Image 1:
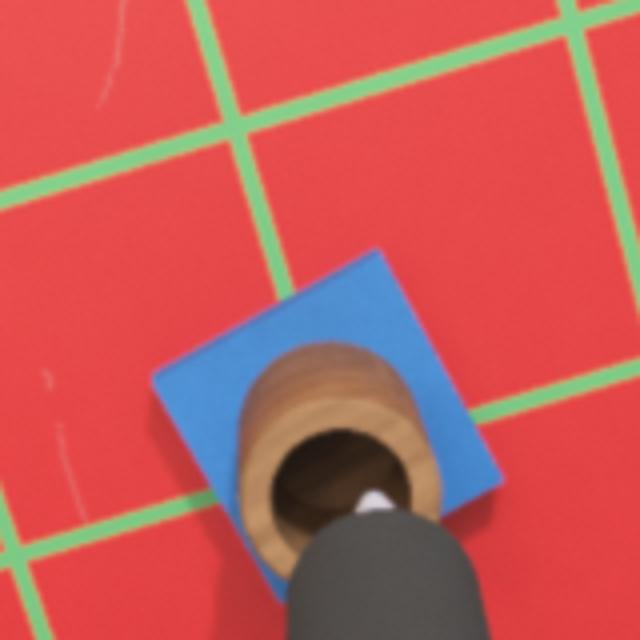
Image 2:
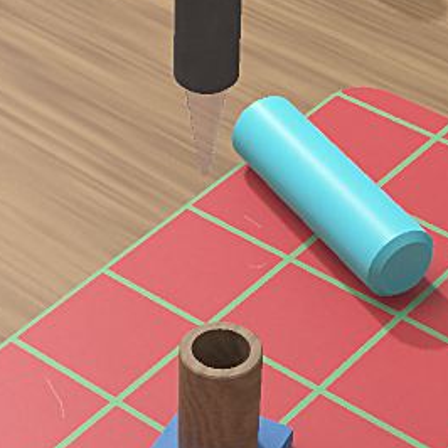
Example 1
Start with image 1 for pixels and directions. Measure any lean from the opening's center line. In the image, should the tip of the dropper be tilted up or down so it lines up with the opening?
down
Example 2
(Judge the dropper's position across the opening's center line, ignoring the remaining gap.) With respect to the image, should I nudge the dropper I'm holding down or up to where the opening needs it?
down
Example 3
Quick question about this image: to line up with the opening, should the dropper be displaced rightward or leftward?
It should be displaced leftward.
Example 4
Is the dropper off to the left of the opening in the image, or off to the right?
It's off to the right.
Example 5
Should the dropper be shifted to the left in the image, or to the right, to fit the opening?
It should be shifted to the left.
